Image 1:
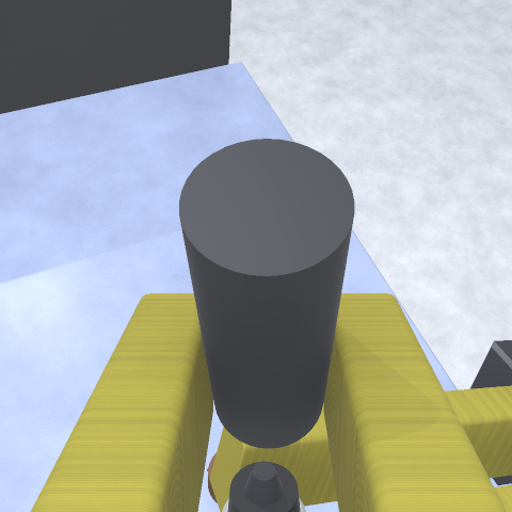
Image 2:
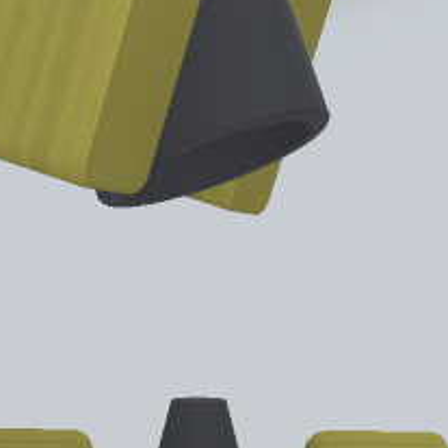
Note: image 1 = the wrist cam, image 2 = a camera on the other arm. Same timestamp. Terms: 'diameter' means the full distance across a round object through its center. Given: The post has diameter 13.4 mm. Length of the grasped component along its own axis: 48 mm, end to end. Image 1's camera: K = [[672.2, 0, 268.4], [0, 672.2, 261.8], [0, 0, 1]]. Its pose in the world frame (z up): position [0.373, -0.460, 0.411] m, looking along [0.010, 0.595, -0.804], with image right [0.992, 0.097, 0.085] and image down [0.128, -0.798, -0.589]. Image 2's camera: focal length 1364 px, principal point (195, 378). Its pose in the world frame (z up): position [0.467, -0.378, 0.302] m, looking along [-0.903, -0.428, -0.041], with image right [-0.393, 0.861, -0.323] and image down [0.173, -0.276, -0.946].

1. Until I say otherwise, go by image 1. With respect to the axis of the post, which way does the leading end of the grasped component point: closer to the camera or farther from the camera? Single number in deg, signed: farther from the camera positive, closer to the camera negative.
+21
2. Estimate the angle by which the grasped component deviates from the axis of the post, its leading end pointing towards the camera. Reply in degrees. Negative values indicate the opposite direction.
-21
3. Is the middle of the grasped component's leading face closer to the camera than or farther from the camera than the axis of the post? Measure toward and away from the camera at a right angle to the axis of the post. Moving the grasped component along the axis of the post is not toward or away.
farther
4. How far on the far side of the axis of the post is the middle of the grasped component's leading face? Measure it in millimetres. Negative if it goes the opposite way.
+1.4
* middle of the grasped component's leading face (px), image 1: (268, 395)
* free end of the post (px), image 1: (263, 470)
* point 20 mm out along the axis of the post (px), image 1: (263, 388)
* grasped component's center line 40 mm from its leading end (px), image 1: (267, 251)
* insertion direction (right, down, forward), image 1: [0.00, 0.82, 0.58]
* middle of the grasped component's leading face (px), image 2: (215, 163)
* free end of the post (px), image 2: (198, 399)
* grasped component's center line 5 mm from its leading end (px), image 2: (192, 97)
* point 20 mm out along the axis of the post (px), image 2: (200, 121)
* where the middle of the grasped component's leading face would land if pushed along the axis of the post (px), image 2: (213, 401)
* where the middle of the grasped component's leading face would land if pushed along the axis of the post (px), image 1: (268, 463)
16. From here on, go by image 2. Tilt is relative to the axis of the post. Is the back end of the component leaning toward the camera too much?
No
